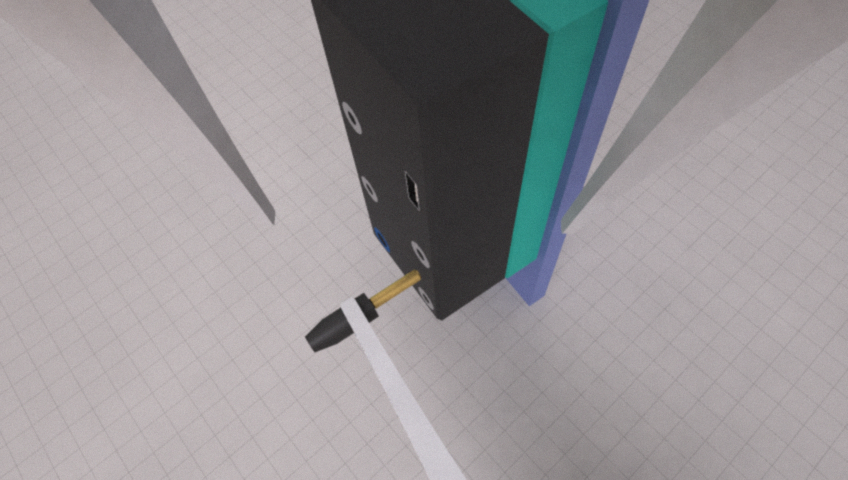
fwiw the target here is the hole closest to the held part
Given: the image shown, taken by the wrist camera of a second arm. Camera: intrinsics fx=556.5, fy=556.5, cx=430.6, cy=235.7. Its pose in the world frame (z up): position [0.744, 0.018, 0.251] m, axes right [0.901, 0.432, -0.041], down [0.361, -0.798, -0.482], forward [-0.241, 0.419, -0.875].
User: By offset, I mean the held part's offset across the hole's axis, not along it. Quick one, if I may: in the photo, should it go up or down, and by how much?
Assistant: Up, 4.9 mm

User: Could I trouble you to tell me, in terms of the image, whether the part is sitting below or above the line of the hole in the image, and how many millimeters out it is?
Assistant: Below, 4.9 mm

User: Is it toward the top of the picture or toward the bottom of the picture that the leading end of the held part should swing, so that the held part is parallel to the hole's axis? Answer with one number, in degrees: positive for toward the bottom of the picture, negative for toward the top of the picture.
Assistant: 0.2

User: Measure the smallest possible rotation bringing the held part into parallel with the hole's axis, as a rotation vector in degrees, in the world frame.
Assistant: [-1, 0, 0]

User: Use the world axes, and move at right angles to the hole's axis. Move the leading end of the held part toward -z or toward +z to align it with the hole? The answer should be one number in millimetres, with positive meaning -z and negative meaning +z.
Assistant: -4.1

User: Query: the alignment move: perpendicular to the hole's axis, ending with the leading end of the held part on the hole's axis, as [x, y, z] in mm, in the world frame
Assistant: [-3.0, 1.7, 4.1]

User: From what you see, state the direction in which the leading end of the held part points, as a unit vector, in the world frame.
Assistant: [0.50, 0.87, 0.02]

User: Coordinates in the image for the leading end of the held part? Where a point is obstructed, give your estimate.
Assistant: (418, 273)

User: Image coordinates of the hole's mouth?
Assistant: (420, 254)

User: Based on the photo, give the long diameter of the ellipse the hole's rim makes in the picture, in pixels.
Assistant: 14

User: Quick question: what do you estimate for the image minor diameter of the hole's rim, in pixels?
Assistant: 3

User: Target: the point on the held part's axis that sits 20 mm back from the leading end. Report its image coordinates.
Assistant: (365, 308)

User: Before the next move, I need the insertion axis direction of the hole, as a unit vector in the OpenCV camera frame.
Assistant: [0.82, -0.52, 0.25]

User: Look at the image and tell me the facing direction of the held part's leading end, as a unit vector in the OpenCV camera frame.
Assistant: [0.82, -0.52, 0.23]

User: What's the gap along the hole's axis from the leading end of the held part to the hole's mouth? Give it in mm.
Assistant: 3.4 mm

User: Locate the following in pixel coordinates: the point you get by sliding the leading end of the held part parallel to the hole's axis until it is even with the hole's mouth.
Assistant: (427, 268)
